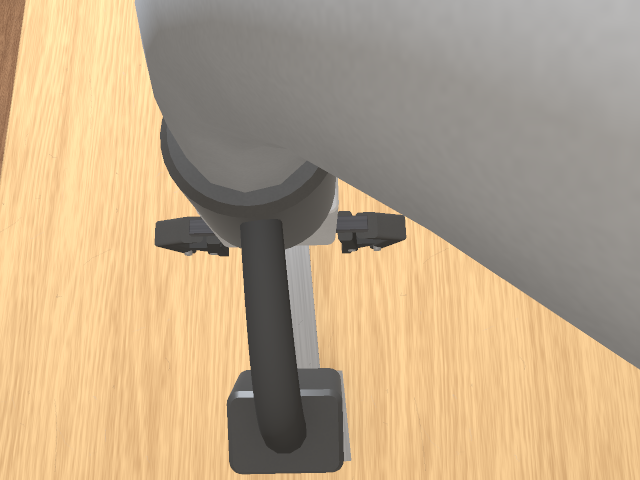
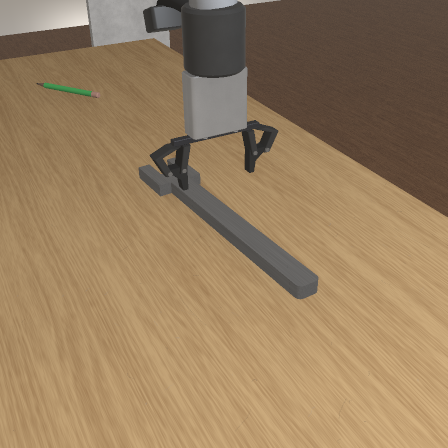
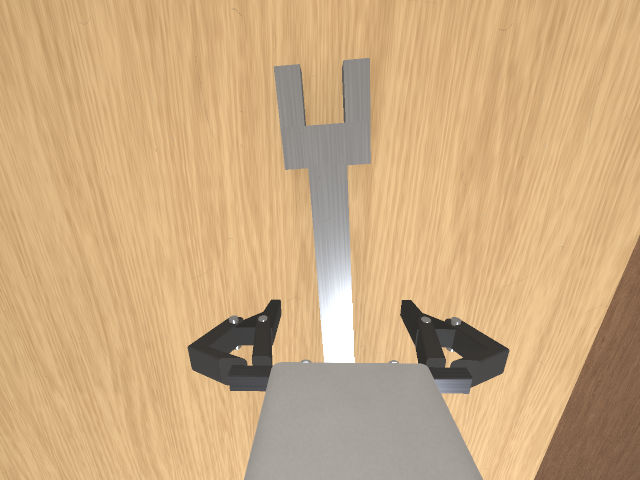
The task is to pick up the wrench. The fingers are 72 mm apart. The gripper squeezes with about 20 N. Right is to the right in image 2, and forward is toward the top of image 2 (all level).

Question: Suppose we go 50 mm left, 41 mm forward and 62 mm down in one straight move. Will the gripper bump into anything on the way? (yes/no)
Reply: yes
